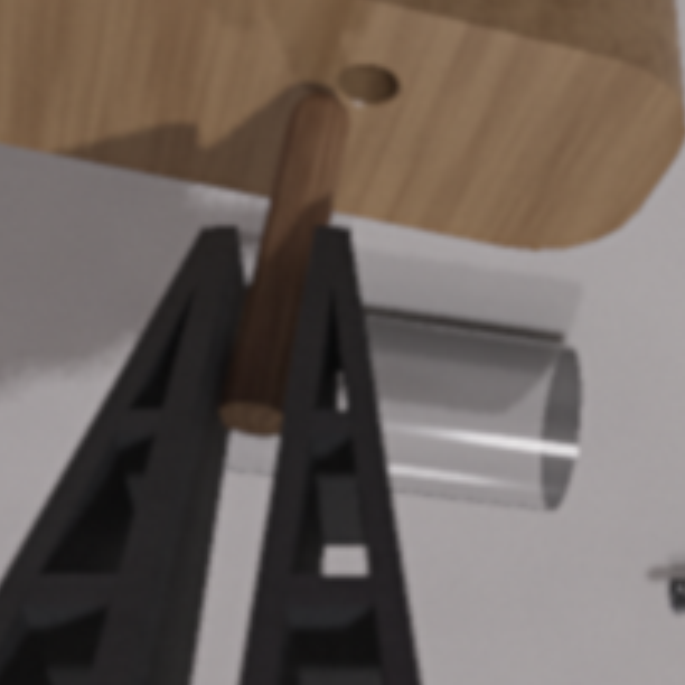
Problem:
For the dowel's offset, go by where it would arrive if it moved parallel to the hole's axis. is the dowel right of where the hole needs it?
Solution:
no
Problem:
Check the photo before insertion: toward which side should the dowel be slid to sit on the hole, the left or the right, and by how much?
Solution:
The right, 4.0 mm
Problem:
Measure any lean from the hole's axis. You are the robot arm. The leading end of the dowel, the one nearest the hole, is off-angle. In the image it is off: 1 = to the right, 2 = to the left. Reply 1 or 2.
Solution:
1
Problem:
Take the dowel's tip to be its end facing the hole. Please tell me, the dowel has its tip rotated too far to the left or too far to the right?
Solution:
Too far to the right.
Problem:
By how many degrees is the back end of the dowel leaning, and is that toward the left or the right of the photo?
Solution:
3.1°, toward the left.
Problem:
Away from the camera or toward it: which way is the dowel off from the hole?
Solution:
away
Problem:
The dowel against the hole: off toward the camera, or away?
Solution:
away
